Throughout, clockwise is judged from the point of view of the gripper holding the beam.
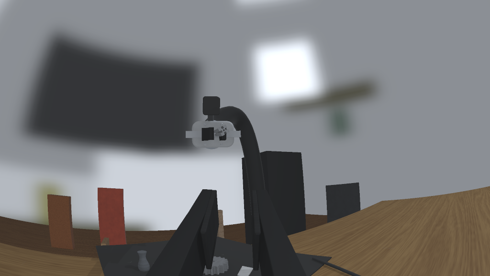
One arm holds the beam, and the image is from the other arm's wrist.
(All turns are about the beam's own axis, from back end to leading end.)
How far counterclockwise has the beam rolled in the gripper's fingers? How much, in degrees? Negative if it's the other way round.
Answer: -28

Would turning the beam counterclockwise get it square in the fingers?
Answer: yes
